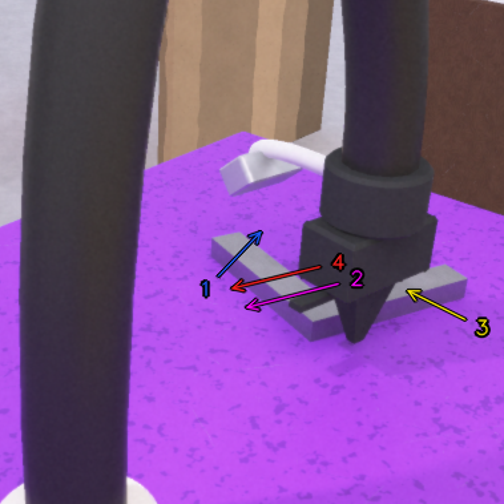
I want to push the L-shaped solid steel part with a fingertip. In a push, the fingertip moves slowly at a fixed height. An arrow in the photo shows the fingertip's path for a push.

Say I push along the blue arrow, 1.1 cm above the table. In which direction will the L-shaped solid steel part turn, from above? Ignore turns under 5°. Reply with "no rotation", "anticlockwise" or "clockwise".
clockwise
